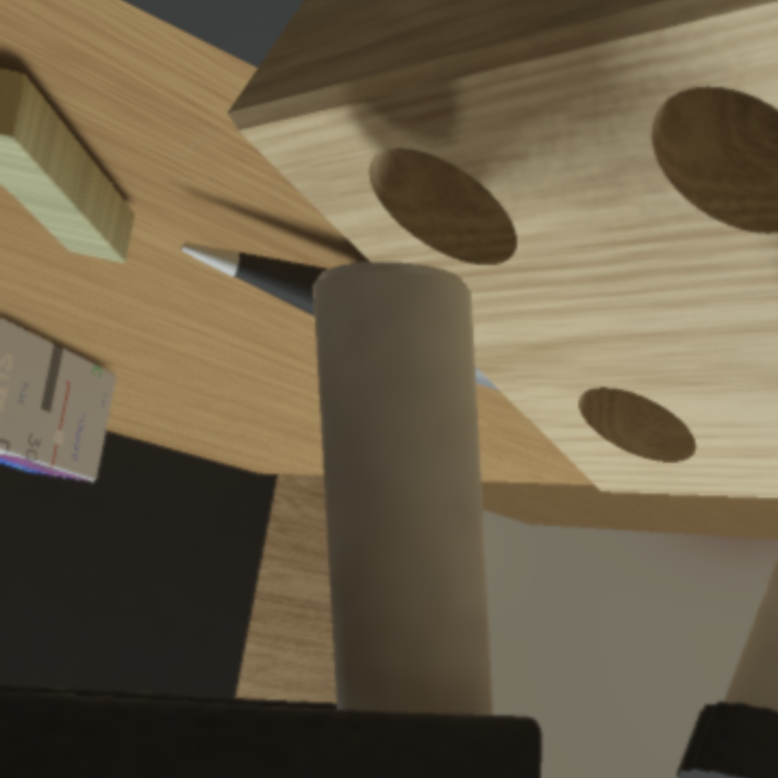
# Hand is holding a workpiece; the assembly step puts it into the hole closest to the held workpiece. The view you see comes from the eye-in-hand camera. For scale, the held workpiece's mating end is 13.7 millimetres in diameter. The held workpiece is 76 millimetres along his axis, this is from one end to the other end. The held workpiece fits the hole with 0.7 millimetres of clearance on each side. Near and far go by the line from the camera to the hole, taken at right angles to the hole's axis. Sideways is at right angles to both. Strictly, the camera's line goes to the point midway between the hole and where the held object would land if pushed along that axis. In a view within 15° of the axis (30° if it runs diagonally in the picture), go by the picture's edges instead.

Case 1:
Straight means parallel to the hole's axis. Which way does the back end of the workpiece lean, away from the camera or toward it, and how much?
Away from the camera, 11 degrees.
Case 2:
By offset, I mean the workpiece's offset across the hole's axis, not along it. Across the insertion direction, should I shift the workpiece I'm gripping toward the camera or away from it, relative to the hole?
I should shift it away from the camera.
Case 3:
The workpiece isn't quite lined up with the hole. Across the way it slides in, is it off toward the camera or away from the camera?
toward
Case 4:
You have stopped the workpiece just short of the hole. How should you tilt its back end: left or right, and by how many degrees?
Left, 30°
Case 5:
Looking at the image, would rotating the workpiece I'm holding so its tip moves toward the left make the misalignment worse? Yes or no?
Yes
